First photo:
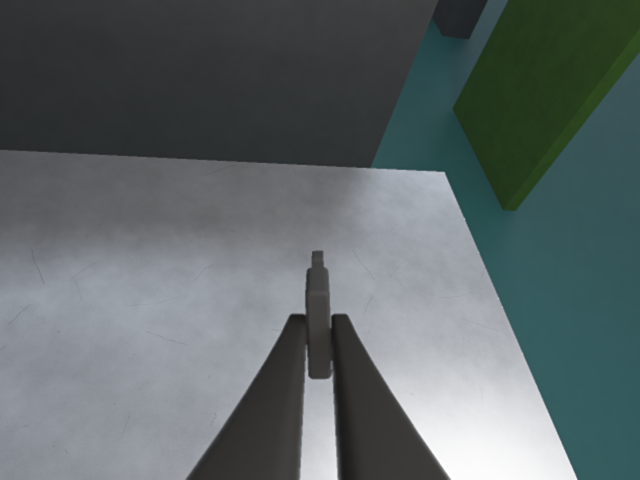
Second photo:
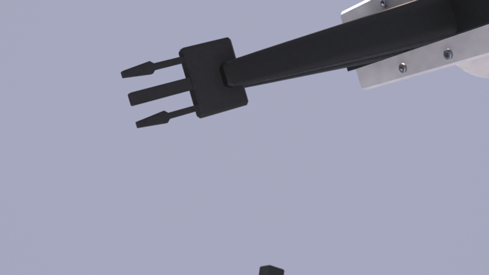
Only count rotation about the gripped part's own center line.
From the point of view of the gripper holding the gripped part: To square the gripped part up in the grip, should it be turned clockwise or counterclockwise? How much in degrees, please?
clockwise, 2°
